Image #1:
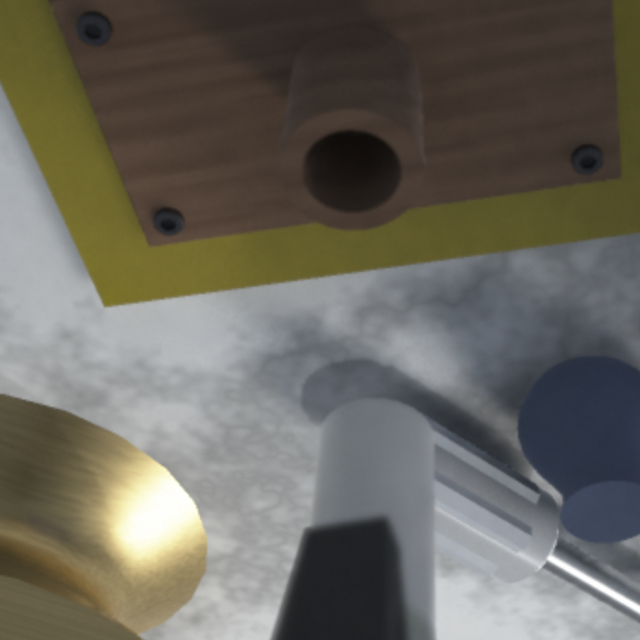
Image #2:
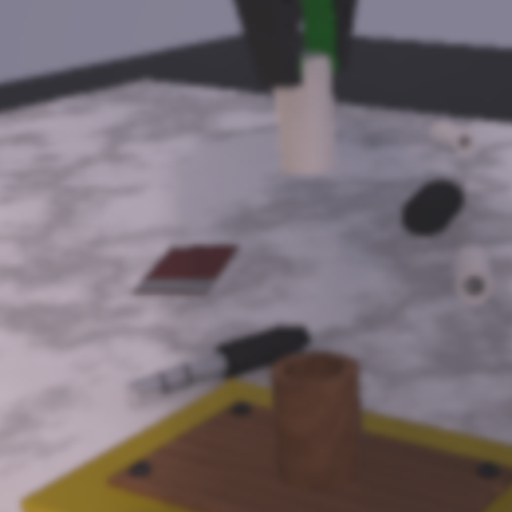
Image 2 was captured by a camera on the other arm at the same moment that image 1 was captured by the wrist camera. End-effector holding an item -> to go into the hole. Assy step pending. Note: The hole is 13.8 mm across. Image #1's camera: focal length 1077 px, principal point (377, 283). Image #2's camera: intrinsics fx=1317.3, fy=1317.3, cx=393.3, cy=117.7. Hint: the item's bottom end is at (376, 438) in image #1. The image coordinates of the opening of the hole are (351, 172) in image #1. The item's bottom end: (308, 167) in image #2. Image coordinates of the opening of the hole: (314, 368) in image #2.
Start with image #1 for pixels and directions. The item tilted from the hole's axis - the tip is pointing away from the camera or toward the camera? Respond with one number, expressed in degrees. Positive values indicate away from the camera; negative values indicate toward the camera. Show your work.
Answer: Tip at (376, 438)
10 mm back along its center line: (373, 514)
If it were straight, that would be at (375, 515)
The difference has a component of 0.8 px toward the camera
At about 6.38 px/mm, that's 0.8 / 6.38 = 0.1 mm
Its back end leans asin(0.1 / 10) = 1° that way, so its tip points away from the camera
So: 1

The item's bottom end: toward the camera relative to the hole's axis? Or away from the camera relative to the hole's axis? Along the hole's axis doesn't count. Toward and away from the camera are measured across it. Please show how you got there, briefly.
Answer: Image #1: tip at (376, 438), hole at (351, 172)
Image #2: tip at (308, 167), hole at (314, 368)
Let g be the gap along the axis, d the offset away from image #1's camera, and s the offset to the right in image #1
s ≈ 3.9 mm
In image #1 it looks 27.7 mm out along the axis: 0.56 g + 0.83 d - 0.02 s = 27.7
In image #2 it looks 42.2 mm out along the axis: 0.92 g - 0.25 d - 0.3 s = 42.2
Solving: g = 47.5 mm, d = 1.4 mm
So: away
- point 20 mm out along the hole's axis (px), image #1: (347, 263)
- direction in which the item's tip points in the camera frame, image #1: [0.03, -0.63, 0.77]
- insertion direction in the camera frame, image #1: [0.01, -0.64, 0.77]
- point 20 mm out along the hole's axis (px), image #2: (309, 283)
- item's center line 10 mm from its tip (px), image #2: (305, 121)
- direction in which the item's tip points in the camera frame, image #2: [0.06, 0.98, 0.19]
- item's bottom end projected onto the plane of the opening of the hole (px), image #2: (321, 374)
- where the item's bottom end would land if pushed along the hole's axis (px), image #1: (379, 181)

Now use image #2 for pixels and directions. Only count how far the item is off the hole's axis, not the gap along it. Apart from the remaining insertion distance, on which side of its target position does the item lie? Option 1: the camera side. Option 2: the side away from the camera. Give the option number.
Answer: 1

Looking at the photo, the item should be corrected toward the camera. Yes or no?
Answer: No
